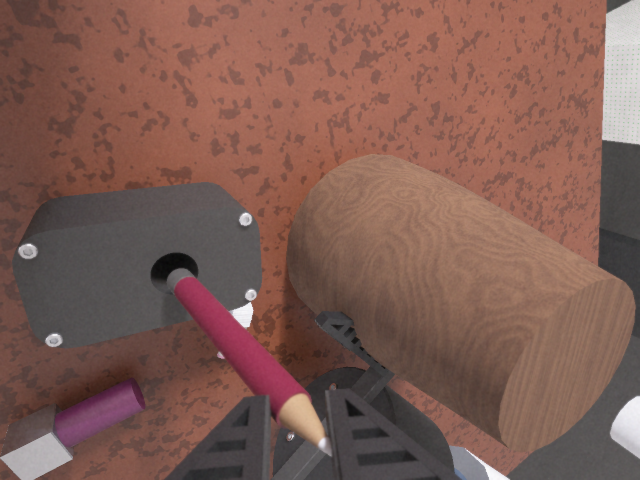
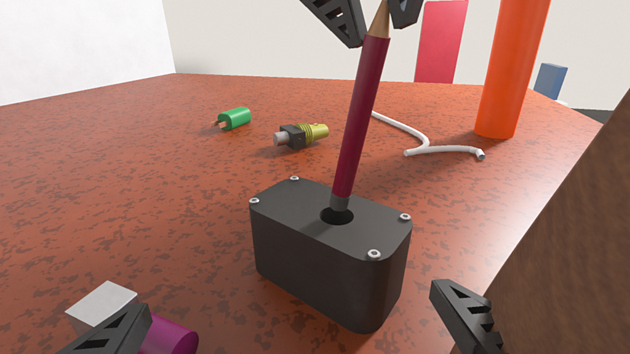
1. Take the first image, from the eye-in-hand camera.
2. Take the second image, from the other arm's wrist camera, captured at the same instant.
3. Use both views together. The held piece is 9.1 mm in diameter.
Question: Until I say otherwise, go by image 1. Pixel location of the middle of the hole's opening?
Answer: (175, 273)
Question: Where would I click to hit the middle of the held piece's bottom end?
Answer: (178, 279)
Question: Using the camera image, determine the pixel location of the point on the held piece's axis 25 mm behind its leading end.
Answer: (205, 309)
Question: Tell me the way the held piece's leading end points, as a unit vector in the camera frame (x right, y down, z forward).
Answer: [-0.60, -0.30, 0.74]
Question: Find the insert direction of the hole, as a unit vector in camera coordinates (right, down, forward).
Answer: [-0.45, -0.33, 0.83]
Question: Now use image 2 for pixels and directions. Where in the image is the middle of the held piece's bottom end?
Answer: (337, 207)
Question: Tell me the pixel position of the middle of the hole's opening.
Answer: (336, 215)
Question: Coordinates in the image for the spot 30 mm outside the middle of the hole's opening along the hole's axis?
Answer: (338, 158)
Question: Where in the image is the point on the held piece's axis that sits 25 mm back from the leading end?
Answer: (348, 162)
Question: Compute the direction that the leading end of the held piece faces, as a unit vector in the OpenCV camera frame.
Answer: [-0.14, 0.84, 0.53]
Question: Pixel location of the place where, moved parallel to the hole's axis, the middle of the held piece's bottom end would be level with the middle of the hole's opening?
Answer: (337, 215)
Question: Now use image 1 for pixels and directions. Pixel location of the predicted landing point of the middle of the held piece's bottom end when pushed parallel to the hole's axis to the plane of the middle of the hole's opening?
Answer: (176, 273)
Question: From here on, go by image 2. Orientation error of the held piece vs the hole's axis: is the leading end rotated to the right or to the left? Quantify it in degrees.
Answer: 9° left
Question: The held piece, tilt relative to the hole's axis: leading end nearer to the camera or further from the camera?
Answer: further
